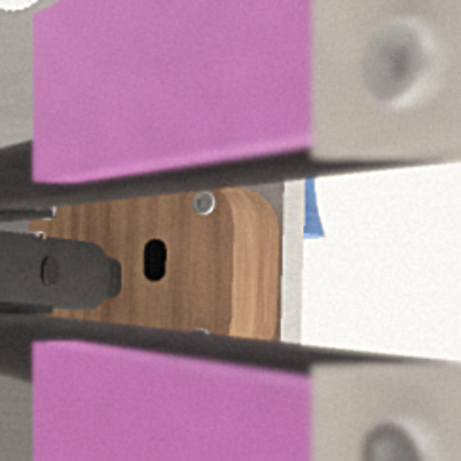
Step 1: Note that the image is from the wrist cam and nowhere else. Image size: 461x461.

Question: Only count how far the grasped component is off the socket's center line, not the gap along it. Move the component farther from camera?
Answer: No
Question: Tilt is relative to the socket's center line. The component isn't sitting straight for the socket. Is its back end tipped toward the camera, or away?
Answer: Toward
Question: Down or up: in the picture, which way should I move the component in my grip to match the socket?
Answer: up
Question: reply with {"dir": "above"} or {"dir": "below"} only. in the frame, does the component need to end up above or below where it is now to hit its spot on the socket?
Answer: {"dir": "above"}
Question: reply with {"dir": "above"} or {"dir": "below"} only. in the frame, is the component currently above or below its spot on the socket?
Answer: {"dir": "below"}
